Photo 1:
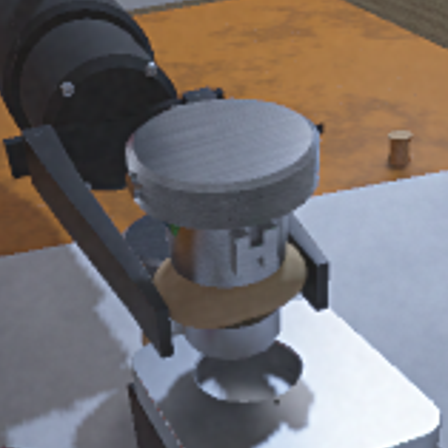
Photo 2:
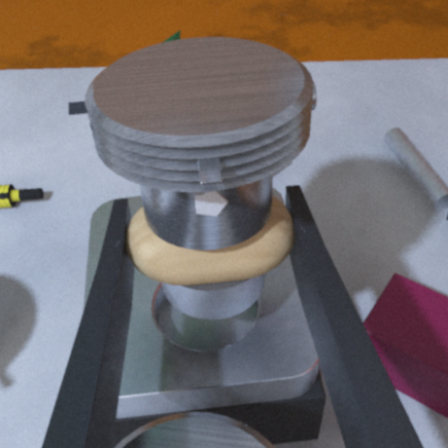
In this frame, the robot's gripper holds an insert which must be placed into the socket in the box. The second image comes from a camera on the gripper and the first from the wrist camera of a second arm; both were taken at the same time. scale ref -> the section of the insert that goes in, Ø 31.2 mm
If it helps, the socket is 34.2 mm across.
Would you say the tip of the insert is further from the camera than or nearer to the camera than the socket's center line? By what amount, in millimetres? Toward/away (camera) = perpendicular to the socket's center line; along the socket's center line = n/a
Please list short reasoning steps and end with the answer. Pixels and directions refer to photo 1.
Photo 1: tip at (231, 328), socket at (247, 367)
Photo 2: tip at (213, 281), socket at (205, 302)
Let g be the gap along the axis, d the offset away from photo 1's camera, and s the offset to the right in photo 1
s ≈ -4.1 mm
In photo 1 it looks 12.6 mm out along the axis: 0.81 g + 0.59 d + 0.01 s = 12.6
In photo 2 it looks 5.9 mm out along the axis: 0.57 g - 0.75 d + 0.33 s = 5.9
Solving: g = 14.6 mm, d = 1.4 mm
=> further, 1.4 mm
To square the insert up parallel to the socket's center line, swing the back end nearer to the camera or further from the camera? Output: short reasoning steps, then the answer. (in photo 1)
If it were straight, the insert would be seen about 56° from end-on
It's seen about 50° from end-on
Its back end leans 56 - 50 = 6° nearer to the camera, so its tip points further from the camera
=> further
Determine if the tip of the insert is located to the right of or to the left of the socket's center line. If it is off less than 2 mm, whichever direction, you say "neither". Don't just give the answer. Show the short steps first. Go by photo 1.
Tip at (231, 328), socket at (247, 367)
Gap along the axis ≈ 14.6 mm
Pushed straight in, it lands at (234, 365)
Its miss has a component of 12.7 px to the left
Scale that way ≈ 3.09 px/mm
Offset = 12.7 / 3.09 = 4.1 mm
=> left
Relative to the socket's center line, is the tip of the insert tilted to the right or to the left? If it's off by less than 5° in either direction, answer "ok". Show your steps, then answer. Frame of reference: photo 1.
Tip at (231, 328)
50 mm back along its center line: (224, 190)
If it were straight, that would be at (219, 182)
The difference has a component of 4.2 px to the right
At about 3.6 px/mm, that's 4.2 / 3.6 = 1.2 mm
Its back end leans asin(1.2 / 50) = 1° that way, so its tip points to the left
=> ok
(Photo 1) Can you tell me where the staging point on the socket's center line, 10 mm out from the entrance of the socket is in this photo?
(245, 342)
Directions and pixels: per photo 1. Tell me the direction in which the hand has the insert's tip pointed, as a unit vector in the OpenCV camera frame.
[0.09, 0.74, 0.67]
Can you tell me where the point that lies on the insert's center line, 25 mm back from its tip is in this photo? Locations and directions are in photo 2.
(208, 218)
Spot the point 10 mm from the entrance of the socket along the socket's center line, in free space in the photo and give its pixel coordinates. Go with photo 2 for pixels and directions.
(203, 284)
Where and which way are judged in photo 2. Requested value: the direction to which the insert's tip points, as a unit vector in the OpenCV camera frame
[0.06, 0.75, 0.65]
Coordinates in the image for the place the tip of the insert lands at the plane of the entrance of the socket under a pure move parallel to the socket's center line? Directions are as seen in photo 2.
(216, 308)
